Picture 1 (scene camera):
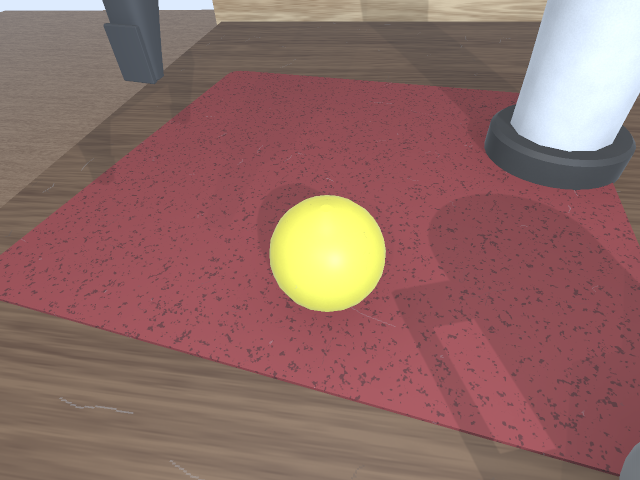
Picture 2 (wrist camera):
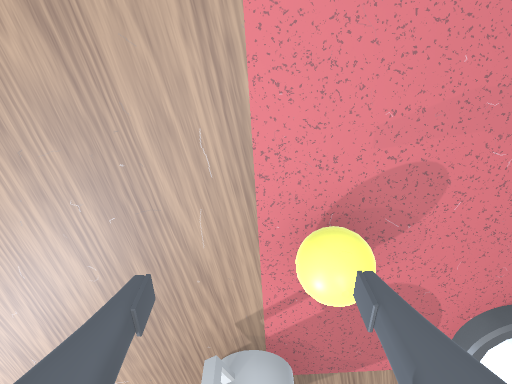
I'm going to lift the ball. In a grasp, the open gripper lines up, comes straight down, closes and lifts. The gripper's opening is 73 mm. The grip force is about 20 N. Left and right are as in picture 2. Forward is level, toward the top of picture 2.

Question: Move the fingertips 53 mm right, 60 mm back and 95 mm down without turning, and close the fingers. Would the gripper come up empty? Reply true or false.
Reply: false

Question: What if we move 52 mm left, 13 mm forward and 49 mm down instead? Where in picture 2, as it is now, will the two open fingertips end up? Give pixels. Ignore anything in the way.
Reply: (71, 194) and (221, 192)

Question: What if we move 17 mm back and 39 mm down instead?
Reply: (181, 255) and (326, 253)

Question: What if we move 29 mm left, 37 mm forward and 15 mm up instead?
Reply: (5, 220) and (284, 216)

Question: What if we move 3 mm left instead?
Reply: (144, 286) and (345, 282)

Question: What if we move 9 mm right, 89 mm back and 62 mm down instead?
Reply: (213, 321) and (321, 319)

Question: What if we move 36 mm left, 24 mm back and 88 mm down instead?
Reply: (141, 219) and (253, 217)
